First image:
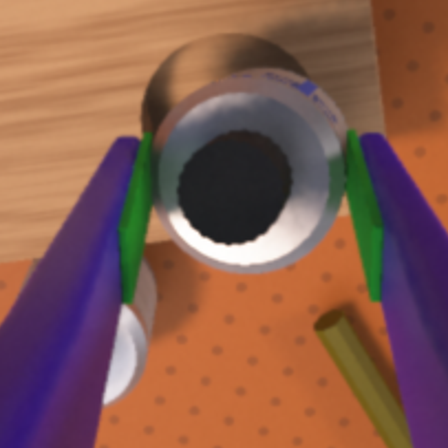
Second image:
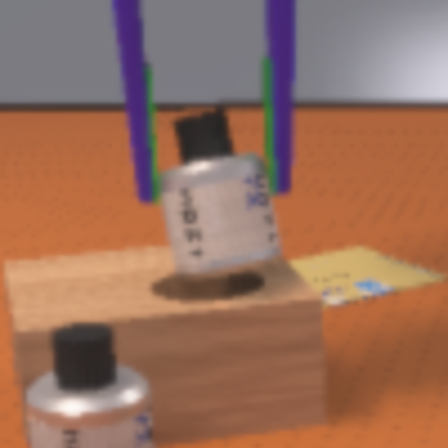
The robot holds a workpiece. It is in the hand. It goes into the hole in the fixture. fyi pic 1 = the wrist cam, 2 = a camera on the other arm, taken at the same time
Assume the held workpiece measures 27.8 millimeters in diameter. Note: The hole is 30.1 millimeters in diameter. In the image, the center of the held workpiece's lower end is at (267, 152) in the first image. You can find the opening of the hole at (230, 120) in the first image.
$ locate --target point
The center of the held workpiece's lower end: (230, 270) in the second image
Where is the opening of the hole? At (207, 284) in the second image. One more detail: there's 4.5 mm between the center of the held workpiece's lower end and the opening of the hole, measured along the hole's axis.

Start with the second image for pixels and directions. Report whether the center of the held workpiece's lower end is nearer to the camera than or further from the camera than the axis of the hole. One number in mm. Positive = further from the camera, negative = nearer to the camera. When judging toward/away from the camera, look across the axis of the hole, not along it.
-3.7
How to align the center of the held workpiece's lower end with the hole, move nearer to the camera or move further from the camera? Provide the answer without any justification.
Further
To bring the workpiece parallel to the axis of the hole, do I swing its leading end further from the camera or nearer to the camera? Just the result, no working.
Further
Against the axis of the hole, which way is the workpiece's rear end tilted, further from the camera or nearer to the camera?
Further
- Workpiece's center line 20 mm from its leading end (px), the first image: (251, 170)
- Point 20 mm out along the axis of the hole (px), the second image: (203, 210)
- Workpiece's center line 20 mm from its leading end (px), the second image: (215, 194)
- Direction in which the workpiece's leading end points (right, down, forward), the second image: [0.20, 0.98, 0.10]
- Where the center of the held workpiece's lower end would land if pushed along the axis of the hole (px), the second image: (231, 287)
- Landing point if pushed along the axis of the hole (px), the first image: (266, 142)
